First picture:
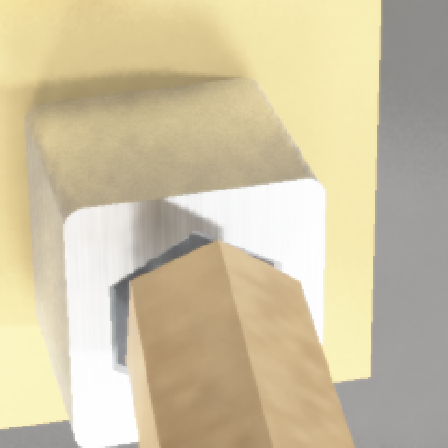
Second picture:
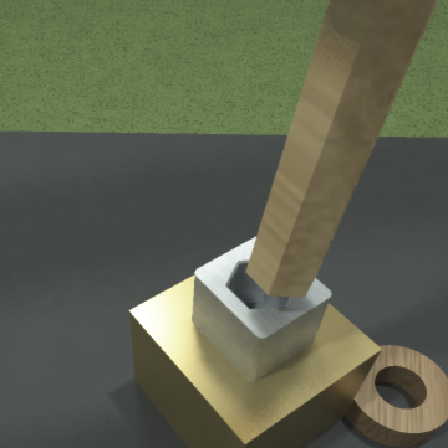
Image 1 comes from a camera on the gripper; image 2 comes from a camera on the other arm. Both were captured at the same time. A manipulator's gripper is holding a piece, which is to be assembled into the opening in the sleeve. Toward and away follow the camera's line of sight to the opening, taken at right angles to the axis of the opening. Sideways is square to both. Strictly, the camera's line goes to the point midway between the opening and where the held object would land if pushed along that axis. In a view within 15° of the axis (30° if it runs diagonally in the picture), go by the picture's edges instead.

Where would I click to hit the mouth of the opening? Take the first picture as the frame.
(196, 317)
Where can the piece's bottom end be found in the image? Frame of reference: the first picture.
(212, 322)
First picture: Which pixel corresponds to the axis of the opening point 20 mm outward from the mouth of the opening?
(248, 431)
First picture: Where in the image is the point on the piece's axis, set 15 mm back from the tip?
(234, 412)
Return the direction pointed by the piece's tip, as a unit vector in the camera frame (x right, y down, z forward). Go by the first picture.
[0.00, -0.40, 0.92]
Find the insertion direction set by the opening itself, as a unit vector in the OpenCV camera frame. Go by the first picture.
[-0.13, -0.39, 0.91]
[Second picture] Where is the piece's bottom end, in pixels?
(281, 273)
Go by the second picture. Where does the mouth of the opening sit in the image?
(262, 282)
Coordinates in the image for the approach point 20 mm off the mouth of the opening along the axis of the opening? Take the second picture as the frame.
(272, 234)
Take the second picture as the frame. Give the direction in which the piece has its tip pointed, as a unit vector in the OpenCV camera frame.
[-0.08, 0.64, 0.76]
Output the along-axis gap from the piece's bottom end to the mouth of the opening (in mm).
8.9 mm
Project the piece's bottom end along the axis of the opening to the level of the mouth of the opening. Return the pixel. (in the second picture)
(276, 293)
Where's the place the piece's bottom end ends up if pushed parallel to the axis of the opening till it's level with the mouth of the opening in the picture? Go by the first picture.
(190, 275)
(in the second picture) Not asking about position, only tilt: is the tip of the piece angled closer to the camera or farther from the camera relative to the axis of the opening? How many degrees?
closer, 6°
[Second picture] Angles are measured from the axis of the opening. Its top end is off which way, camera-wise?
Away from the camera.
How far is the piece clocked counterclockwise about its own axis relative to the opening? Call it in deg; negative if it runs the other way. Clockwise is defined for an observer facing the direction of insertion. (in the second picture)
-4
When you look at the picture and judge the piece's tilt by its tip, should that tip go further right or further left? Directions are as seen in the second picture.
The tip should go further right.
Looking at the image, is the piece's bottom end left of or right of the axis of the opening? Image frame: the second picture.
right
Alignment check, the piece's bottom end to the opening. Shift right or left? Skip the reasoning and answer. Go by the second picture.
left
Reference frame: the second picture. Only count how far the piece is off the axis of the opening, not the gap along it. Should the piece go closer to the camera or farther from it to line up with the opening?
Farther
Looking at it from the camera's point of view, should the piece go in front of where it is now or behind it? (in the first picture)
behind
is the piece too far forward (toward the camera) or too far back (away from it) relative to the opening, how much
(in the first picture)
too far forward, 5.4 mm
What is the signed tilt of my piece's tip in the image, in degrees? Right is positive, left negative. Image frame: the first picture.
7°
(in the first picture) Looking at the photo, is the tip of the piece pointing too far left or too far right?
It's pointing too far right.
